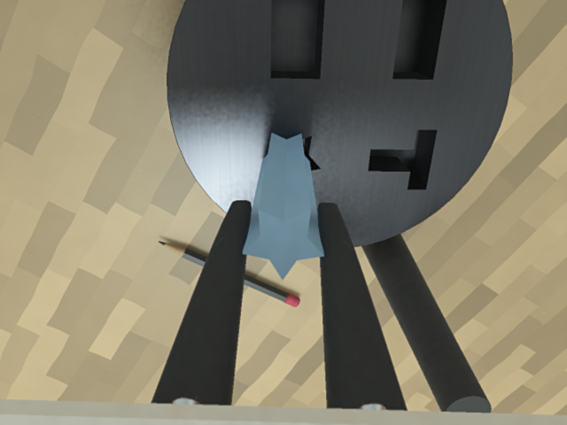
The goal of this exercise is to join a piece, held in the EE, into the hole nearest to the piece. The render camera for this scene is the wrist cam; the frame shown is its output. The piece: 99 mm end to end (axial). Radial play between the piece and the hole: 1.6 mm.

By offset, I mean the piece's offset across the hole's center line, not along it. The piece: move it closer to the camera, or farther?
Farther
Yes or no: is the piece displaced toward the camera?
Yes
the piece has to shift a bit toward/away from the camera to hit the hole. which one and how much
away, 4.4 mm
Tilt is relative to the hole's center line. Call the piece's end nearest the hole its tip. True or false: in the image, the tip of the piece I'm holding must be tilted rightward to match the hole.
False
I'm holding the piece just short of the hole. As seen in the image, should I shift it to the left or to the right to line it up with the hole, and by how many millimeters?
To the right, 2.6 mm
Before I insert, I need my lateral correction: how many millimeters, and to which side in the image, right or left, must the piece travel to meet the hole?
2.6 mm, right
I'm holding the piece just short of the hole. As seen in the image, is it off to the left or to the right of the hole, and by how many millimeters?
To the left, 2.6 mm
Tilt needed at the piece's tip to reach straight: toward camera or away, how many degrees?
Toward, 4°
